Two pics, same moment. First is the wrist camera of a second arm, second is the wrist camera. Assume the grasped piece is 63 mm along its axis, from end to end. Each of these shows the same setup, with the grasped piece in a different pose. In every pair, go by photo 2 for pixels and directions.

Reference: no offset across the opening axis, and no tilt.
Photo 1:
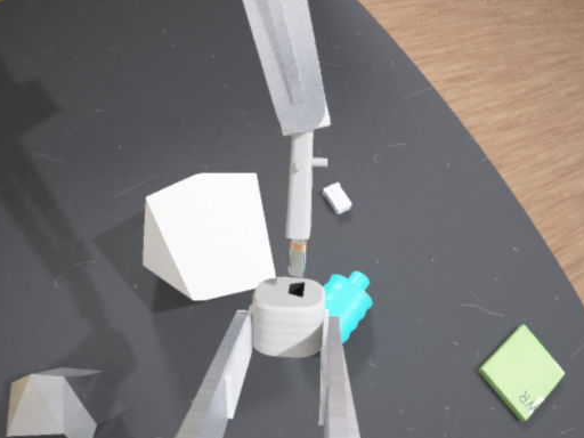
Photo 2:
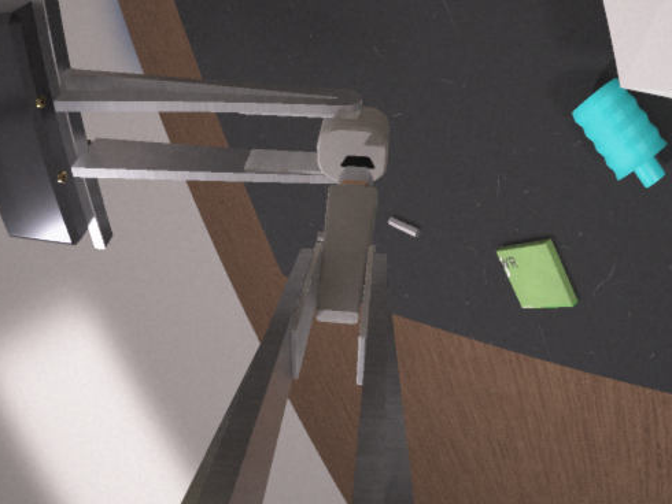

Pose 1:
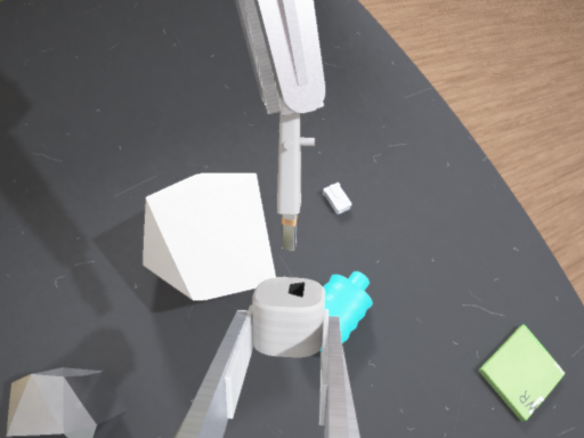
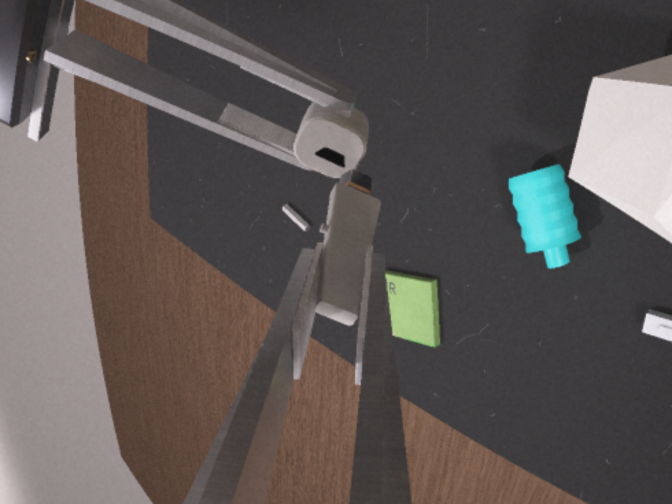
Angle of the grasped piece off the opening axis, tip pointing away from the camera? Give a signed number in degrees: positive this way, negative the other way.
2

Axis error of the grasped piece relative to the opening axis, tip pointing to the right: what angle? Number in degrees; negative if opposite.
1

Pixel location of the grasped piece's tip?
[359, 177]

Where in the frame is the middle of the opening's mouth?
[332, 156]

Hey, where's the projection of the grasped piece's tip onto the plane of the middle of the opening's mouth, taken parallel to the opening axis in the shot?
[361, 160]

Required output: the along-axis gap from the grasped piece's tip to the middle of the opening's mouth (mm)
11.0

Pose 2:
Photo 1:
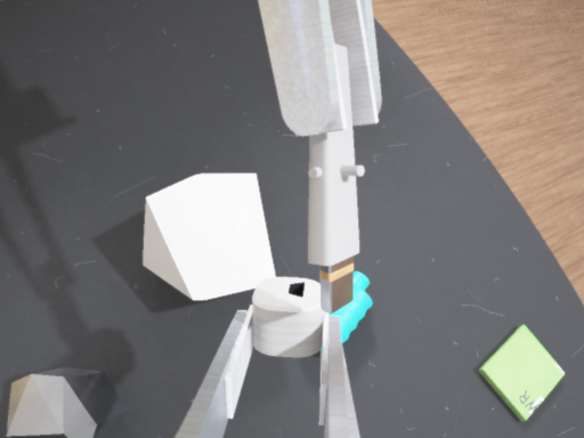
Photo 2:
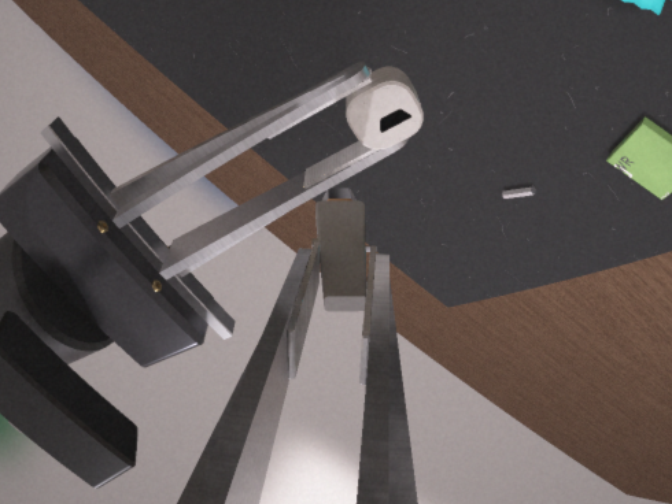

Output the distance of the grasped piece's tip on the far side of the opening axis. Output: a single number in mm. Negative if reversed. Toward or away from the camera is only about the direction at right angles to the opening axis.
22.5

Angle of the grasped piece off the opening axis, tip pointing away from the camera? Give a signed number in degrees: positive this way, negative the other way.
6

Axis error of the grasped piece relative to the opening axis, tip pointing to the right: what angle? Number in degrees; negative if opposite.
-3

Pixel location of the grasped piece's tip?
[339, 193]

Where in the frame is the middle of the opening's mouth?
[393, 119]

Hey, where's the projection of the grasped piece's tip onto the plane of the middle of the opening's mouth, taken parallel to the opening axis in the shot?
[339, 181]

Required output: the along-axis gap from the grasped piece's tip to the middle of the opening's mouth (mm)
8.3

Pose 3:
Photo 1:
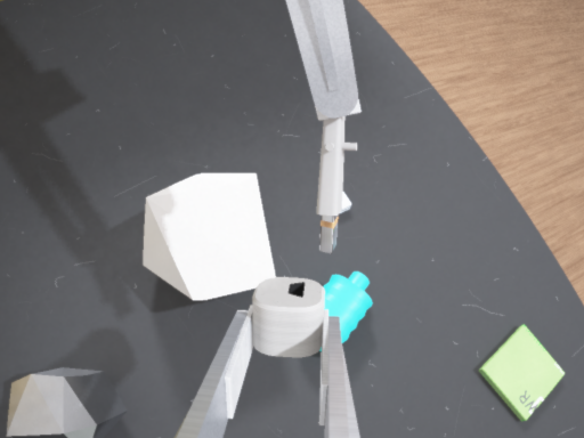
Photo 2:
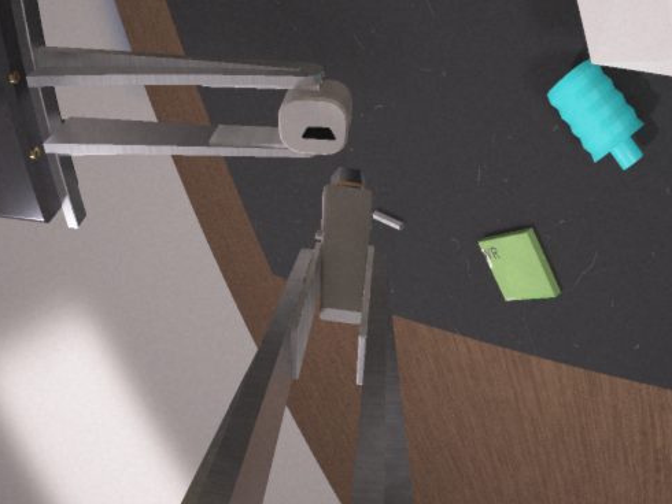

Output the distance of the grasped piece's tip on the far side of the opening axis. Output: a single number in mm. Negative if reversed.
7.0

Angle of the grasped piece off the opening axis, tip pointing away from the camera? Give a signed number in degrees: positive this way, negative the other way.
1

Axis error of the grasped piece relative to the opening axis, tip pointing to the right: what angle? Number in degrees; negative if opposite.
-3

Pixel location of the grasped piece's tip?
[349, 173]

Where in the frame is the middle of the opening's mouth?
[318, 133]

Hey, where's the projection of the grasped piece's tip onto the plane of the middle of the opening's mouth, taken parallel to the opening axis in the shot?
[351, 158]

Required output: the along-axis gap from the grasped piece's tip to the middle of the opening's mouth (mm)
10.0

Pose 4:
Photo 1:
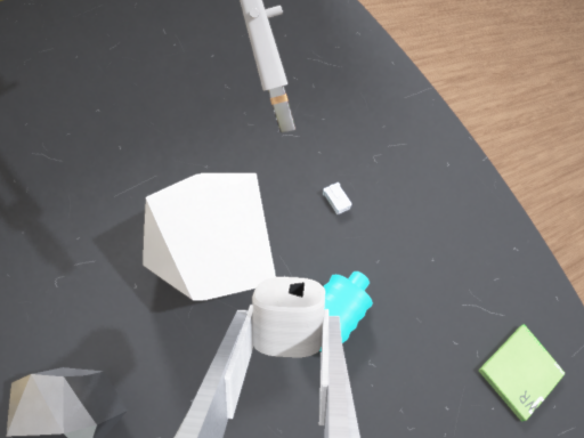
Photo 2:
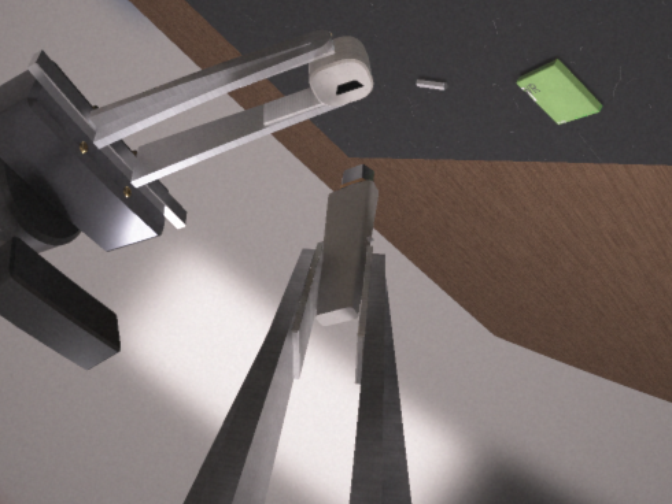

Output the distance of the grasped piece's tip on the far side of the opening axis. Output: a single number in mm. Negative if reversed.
-4.2

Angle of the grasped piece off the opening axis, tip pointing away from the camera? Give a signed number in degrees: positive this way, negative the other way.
16

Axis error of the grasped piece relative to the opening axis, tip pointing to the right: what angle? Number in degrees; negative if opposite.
8

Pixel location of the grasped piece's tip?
[356, 172]

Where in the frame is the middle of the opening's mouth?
[348, 86]

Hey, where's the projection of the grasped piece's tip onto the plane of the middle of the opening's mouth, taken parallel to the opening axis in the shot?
[344, 79]

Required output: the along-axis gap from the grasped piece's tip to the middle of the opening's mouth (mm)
48.9

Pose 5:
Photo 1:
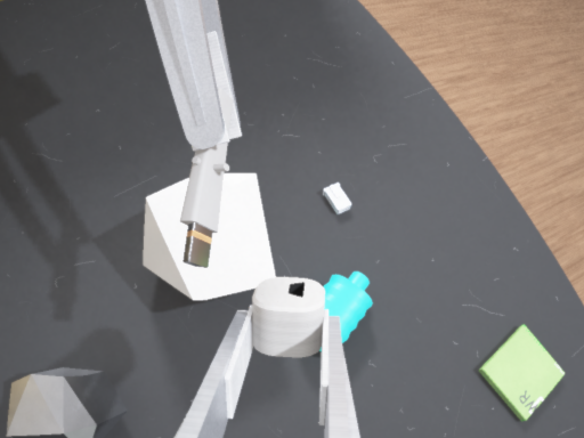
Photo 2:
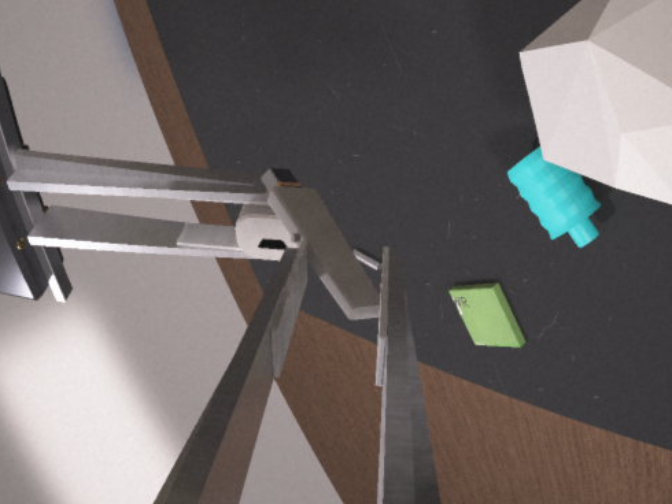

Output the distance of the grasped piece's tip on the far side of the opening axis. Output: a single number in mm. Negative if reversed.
-34.2

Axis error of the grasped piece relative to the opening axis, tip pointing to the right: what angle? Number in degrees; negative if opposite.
-30

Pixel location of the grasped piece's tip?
[278, 174]

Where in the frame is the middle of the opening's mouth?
[273, 244]

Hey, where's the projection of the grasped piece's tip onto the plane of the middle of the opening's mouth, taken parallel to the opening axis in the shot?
[280, 167]

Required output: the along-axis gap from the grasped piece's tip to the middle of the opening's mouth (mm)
4.1
